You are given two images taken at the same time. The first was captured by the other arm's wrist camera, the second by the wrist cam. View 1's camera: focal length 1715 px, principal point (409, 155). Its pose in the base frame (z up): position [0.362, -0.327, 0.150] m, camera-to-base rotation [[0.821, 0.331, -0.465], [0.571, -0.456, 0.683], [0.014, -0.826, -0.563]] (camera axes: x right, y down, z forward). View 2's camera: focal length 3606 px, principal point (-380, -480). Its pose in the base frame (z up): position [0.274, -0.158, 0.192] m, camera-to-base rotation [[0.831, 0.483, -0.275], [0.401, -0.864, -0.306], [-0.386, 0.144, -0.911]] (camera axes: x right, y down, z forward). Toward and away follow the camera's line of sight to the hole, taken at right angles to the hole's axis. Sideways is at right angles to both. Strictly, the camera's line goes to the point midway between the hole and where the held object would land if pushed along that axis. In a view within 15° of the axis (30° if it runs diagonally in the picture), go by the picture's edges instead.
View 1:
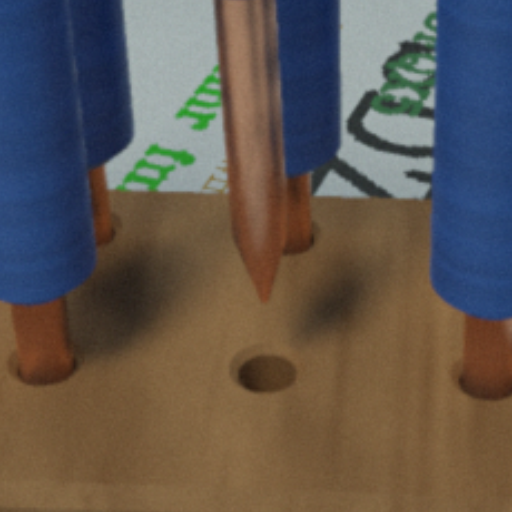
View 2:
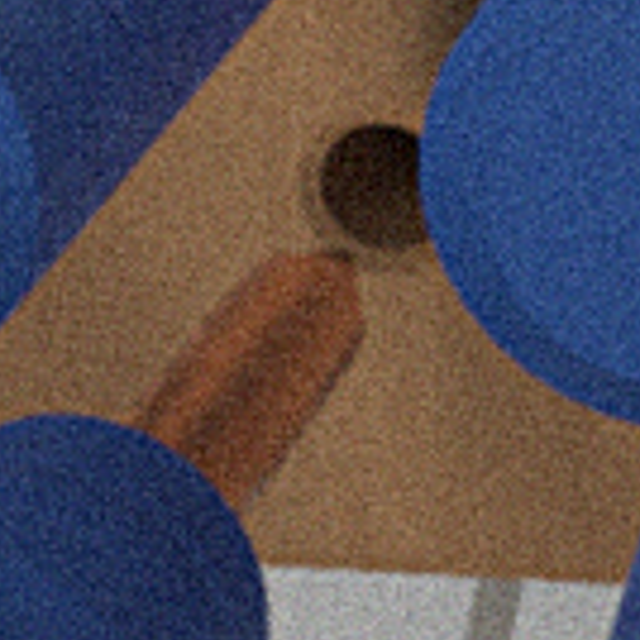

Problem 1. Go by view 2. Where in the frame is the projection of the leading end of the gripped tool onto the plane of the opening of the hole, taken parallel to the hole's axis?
(383, 193)
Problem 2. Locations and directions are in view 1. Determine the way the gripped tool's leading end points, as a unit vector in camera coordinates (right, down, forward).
[0.01, 0.84, 0.54]
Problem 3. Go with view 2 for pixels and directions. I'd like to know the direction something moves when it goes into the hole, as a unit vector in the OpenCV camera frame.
[0.39, -0.14, 0.91]
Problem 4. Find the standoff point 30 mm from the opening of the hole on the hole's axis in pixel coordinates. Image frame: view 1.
(256, 130)
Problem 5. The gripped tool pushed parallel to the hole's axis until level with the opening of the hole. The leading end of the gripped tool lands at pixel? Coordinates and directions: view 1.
(267, 367)
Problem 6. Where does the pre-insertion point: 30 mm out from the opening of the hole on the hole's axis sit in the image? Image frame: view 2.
(234, 433)
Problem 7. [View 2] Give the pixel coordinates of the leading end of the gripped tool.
(344, 258)
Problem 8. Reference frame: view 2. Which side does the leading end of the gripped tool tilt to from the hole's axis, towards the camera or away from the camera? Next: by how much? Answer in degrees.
1° away
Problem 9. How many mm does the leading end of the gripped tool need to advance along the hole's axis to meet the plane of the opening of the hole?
9.1 mm
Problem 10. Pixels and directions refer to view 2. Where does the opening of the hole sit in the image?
(382, 193)
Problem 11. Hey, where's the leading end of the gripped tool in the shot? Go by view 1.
(264, 300)
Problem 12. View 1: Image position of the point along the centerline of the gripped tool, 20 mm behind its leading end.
(253, 134)
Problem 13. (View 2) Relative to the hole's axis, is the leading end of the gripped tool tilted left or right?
right
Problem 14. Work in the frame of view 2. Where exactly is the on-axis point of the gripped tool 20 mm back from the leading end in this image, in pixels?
(227, 410)
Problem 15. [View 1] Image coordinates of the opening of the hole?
(266, 367)
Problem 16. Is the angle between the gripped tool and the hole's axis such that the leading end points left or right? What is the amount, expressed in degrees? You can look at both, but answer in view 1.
1° right
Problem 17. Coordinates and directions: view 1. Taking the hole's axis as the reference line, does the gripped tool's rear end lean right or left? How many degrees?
1° left
